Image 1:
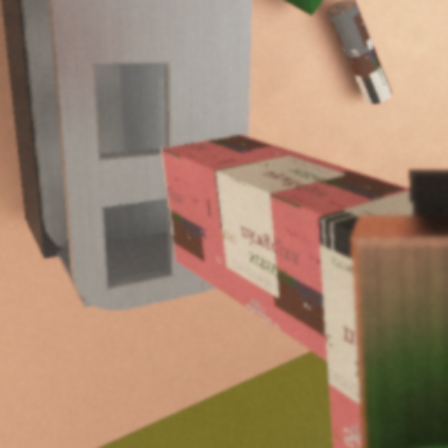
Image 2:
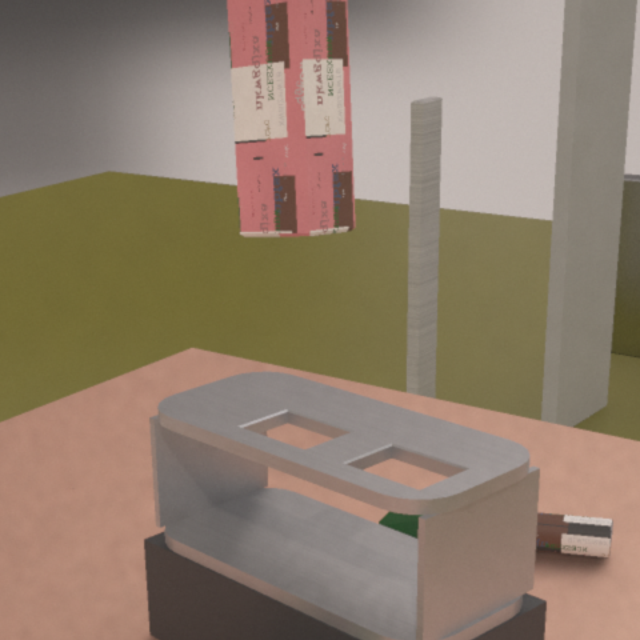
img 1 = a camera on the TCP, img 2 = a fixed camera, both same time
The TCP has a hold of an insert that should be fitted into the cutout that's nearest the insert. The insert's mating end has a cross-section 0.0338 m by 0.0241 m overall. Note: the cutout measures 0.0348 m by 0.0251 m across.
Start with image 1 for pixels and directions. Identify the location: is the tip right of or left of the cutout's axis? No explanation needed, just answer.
Left
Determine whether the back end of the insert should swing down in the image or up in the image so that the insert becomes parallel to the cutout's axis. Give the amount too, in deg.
Down, 7°
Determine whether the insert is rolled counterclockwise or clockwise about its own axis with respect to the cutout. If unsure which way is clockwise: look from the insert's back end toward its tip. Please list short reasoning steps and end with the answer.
Across its tip, its midline runs from (200, 144) to (213, 245)
Matched to the cutout, that would run from (204, 143) to (210, 245)
So it's rolled about 3° counterclockwise
Answer: Counterclockwise
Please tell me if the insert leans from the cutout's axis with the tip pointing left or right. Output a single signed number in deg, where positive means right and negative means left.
-7
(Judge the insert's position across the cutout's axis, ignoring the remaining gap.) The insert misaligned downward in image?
Yes
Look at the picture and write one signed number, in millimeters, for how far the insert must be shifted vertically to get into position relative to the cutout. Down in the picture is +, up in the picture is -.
-3.7 mm
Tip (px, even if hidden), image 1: (207, 195)
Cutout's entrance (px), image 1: (134, 111)
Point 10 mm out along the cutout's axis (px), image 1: (143, 119)
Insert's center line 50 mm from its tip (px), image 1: (300, 240)
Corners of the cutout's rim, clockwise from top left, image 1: (95, 65), (168, 64), (170, 152), (100, 158)
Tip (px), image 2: (297, 233)
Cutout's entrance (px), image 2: (295, 428)
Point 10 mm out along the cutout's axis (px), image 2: (295, 403)
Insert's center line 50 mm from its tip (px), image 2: (290, 88)
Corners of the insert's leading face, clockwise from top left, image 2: (244, 236), (285, 231), (350, 231), (309, 236)
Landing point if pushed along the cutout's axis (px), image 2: (300, 432)
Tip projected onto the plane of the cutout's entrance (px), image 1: (131, 121)
